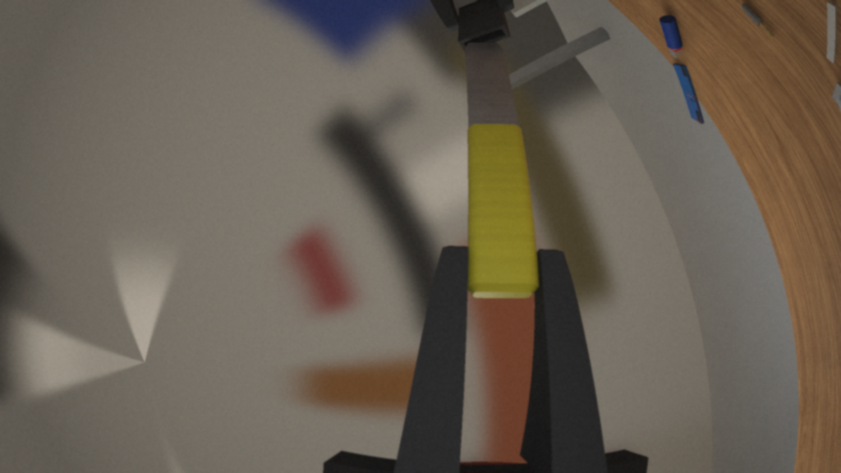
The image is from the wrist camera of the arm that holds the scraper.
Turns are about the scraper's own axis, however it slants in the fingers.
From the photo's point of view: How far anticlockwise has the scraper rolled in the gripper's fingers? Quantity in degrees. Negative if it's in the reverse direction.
3.6

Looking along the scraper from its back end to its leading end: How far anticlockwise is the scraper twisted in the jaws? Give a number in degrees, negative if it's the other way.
3.6

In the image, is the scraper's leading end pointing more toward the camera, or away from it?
away

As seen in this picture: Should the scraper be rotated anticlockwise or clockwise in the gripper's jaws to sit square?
clockwise

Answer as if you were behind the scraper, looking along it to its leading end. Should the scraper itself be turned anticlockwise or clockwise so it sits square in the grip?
clockwise
